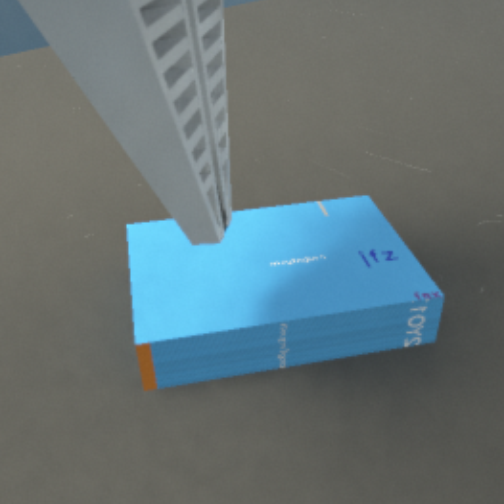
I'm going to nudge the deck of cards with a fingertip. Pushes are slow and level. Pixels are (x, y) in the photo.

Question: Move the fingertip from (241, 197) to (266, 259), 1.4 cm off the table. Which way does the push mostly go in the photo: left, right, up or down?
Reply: down

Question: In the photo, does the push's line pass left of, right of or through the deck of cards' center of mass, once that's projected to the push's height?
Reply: Through it

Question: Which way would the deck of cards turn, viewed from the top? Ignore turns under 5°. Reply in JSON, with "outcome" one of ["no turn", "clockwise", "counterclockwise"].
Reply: {"outcome": "no turn"}
